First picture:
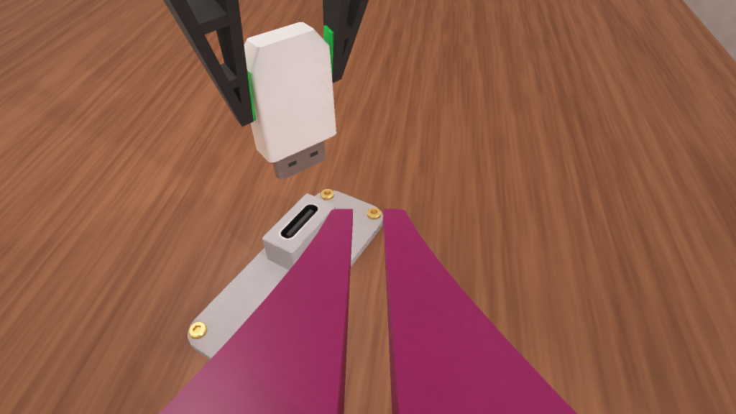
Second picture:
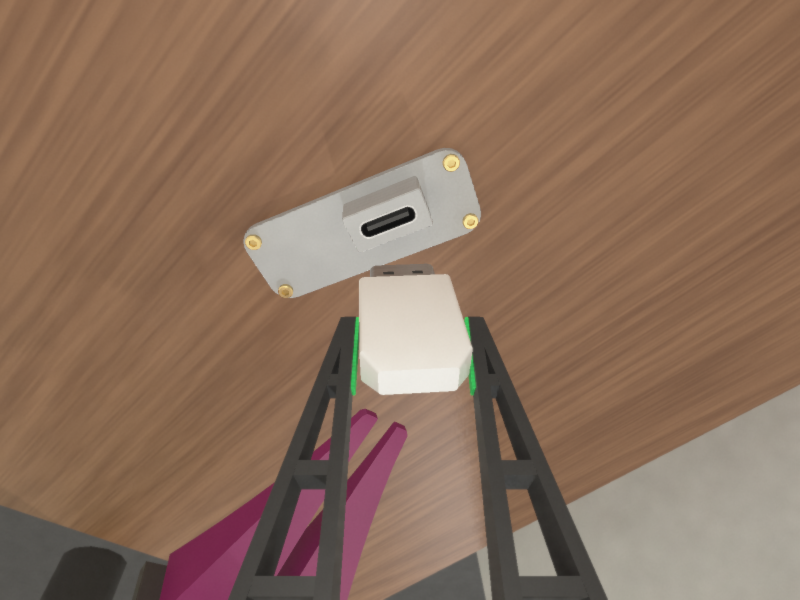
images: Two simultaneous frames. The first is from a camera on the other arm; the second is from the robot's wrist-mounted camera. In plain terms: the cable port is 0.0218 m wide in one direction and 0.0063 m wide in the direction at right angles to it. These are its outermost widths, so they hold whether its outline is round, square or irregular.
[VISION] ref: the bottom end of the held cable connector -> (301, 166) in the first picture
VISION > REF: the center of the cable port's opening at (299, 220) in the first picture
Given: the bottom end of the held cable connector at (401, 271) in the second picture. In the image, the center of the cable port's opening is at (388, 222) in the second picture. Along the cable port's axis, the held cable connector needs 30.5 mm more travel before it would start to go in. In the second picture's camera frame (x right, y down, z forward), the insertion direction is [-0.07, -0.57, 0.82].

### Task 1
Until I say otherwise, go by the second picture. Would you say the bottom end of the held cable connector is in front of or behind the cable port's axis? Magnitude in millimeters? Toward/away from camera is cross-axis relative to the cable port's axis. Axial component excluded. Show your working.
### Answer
The second picture: tip at (401, 271), cable port at (388, 222)
The first picture: tip at (301, 166), cable port at (299, 220)
Let g be the gap along the axis, d the offset away from the second picture's camera, and s the offset to the right in the second picture
s ≈ 2.7 mm
In the second picture it looks 16.4 mm out along the axis: 0.43 g + 0.9 d - 0.02 s = 16.4
In the first picture it looks 20.1 mm out along the axis: 0.7 g - 0.62 d + 0.36 s = 20.1
Solving: g = 30.6 mm, d = 3.7 mm
Answer: 3.7 mm behind
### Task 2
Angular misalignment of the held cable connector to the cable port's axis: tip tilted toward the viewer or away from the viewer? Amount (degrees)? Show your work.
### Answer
If it were straight, the held cable connector would be seen about 32° from end-on
It's seen about 31° from end-on
Its rear end leans 32 - 31 = 1° toward the viewer, so its tip points away from the viewer
Answer: 1° away
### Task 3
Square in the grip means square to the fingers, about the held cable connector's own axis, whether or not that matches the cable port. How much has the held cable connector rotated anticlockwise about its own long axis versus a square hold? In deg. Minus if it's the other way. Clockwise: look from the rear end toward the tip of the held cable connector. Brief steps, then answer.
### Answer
Across its tip, its midline runs from (369, 272) to (433, 270)
Square in the fingers, that would run from (369, 272) to (433, 270)
So it's rolled about 0°
Answer: 0
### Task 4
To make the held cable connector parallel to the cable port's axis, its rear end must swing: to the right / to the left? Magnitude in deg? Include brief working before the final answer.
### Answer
Tip at (401, 271)
50 mm back along its center line: (418, 378)
If it were straight, that would be at (416, 379)
The difference has a component of 2.2 px to the right
At about 4.14 px/mm, that's 2.2 / 4.14 = 0.5 mm
Its rear end leans asin(0.5 / 50) = 1° that way, so its tip points to the left
Answer: 1° left
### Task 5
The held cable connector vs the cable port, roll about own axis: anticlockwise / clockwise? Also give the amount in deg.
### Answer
22° clockwise
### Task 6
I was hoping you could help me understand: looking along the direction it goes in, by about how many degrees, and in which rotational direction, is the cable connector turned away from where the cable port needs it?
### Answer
22° clockwise
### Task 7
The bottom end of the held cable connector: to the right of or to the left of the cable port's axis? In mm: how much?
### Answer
2.7 mm right
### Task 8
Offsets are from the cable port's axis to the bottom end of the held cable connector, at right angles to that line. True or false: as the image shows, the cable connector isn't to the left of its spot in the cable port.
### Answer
True
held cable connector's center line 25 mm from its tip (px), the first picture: (292, 108)
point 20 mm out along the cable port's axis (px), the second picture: (390, 247)
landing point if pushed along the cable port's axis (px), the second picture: (396, 230)
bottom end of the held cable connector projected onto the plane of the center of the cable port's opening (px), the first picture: (310, 222)
